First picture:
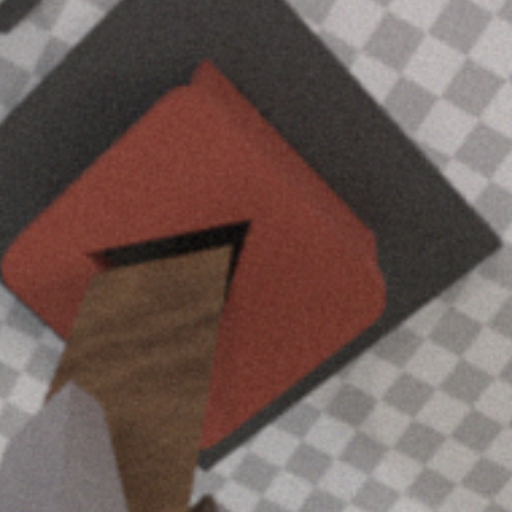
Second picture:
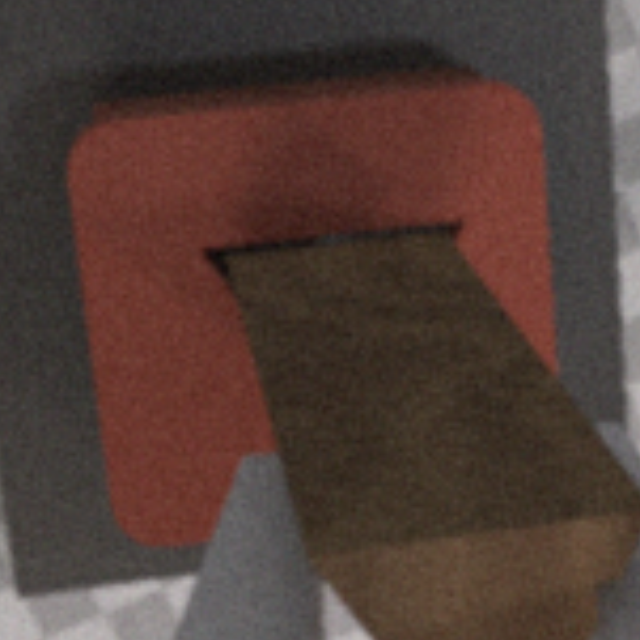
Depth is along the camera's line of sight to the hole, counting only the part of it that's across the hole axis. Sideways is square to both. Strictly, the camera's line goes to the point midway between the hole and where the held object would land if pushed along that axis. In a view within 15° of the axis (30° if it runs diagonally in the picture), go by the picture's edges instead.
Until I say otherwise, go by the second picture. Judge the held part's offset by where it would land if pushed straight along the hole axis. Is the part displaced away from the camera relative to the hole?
No
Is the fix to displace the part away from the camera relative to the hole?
Yes
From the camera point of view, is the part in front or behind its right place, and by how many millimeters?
In front, 1.5 mm
